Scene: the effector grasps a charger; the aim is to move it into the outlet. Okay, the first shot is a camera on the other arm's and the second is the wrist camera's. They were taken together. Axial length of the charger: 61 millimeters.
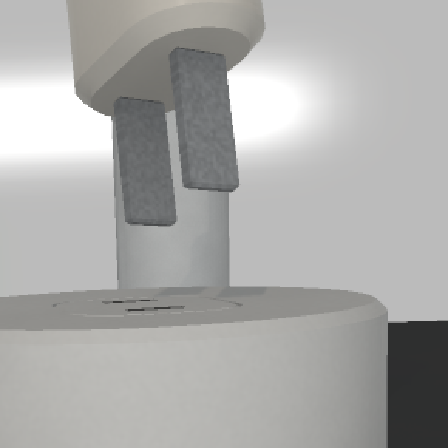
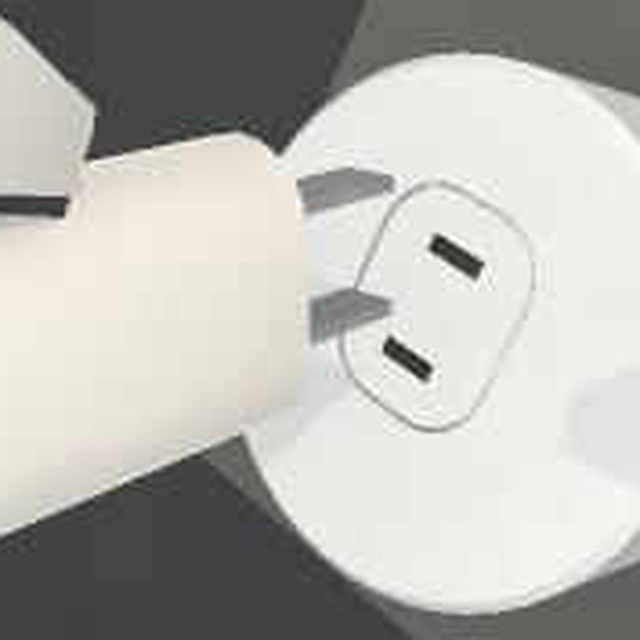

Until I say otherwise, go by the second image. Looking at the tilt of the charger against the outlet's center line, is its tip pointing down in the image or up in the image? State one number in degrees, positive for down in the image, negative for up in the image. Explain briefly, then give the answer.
Tip at (372, 240)
30 mm back along its center line: (138, 314)
If it were straight, that would be at (161, 225)
The difference has a component of 89.7 px down in the image
At about 12.02 px/mm, that's 89.7 / 12.02 = 7.5 mm
Its back end leans asin(7.5 / 30) = 14° that way, so its tip points up in the image
Answer: -14
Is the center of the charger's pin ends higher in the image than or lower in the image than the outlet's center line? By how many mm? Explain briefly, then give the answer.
Tip at (372, 240), outlet at (430, 308)
Gap along the axis ≈ 11.2 mm
Pushed straight in, it lands at (432, 244)
Its miss has a component of 64.4 px up in the image
Scale that way ≈ 9.3 px/mm
Offset = 64.4 / 9.3 = 6.9 mm
Answer: Higher, 6.9 mm
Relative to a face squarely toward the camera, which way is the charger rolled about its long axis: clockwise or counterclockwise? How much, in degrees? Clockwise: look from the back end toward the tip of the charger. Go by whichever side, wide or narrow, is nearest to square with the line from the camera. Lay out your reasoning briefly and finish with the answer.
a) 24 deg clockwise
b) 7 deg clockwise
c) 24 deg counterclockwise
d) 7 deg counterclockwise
Across its tip, its midline runs from (371, 306) to (372, 170)
Square to the camera, that would run from (392, 307) to (351, 172)
So it's rolled about 24° clockwise
Answer: a
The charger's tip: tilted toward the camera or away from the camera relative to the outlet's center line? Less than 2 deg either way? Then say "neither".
Toward
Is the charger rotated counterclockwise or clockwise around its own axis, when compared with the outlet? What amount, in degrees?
Counterclockwise, 17 deg
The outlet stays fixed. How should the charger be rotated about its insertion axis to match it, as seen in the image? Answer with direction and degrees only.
clockwise 17 degrees
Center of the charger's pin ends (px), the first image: (180, 207)
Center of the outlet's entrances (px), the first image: (142, 304)
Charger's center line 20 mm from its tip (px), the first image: (162, 41)
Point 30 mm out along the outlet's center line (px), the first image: (133, 47)
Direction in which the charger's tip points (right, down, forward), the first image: [0.09, 0.99, -0.13]
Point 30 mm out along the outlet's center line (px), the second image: (250, 309)
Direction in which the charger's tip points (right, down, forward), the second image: [0.71, -0.28, 0.65]
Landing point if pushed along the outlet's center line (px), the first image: (182, 306)
